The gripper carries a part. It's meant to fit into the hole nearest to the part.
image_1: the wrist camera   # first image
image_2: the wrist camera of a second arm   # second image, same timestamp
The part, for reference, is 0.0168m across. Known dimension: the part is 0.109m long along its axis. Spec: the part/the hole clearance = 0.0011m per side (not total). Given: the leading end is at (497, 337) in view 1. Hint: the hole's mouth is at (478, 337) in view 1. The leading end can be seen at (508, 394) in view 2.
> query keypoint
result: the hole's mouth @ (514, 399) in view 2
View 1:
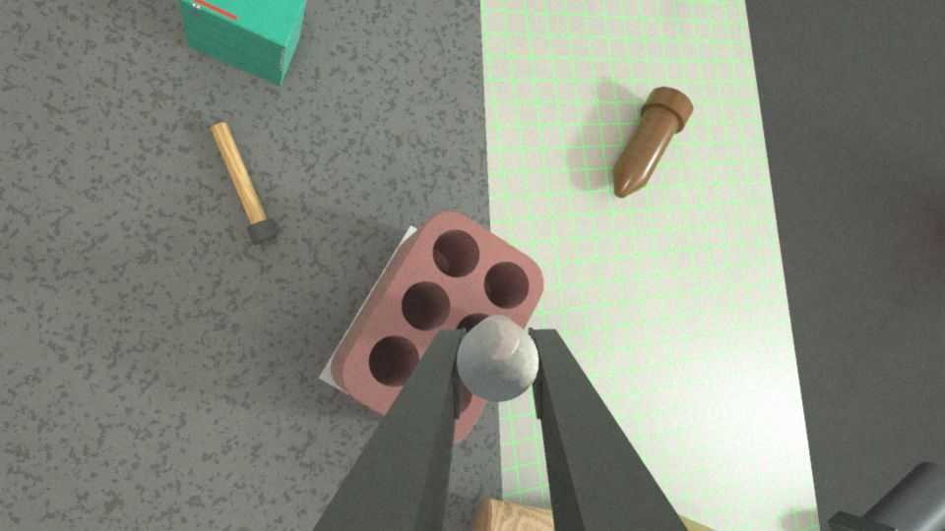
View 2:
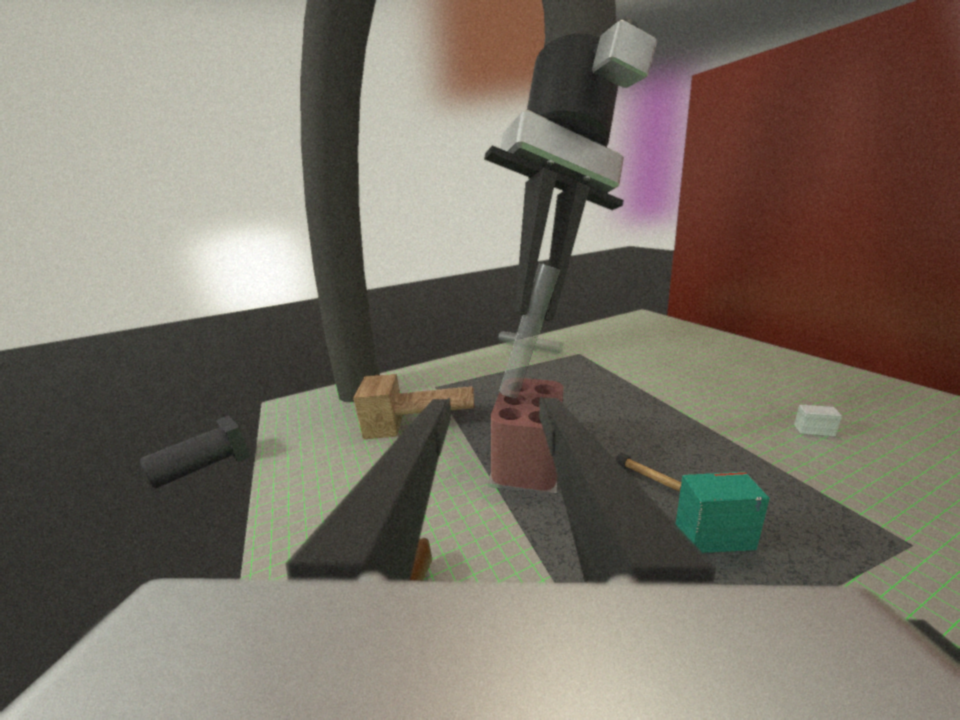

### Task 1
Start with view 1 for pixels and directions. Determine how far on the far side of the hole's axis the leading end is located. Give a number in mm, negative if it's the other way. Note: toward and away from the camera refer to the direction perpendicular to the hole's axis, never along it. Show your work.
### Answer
View 1: leading end at (497, 337), hole at (478, 337)
View 2: leading end at (508, 394), hole at (514, 399)
Let g be the gap along the axis, d the offset away from view 1's camera, and s the offset downward in view 1
s ≈ 0.2 mm
In view 1 it looks 7.2 mm out along the axis: 0.29 g + 0.96 d = 7.2
In view 2 it looks 4.2 mm out along the axis: 0.87 g - 0.2 d + 0.44 s = 4.2
Solving: g = 6.0 mm, d = 5.7 mm
So: +5.7
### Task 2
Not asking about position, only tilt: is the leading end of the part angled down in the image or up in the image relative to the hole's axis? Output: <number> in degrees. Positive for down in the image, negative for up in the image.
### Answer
-3
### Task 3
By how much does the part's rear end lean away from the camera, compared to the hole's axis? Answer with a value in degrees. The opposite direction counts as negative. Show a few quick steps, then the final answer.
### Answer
Leading end at (497, 337)
50 mm back along its center line: (497, 344)
If it were straight, that would be at (550, 334)
The difference has a component of 49.8 px closer to the camera
At about 3.09 px/mm, that's 49.8 / 3.09 = 16.1 mm
Its rear end leans asin(16.1 / 50) = 19° that way, so its leading end points farther from the camera
So: -19
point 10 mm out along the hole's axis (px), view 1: (486, 337)
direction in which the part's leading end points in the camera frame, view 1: [0.04, 0.06, 1.00]
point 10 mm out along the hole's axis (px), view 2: (514, 389)
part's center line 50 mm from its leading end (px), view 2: (526, 338)
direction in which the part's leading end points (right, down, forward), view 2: [-0.27, 0.93, 0.24]
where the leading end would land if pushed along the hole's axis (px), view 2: (508, 400)
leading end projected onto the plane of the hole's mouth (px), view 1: (492, 337)
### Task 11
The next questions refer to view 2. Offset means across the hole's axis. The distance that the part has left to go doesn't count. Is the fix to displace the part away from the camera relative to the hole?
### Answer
Yes
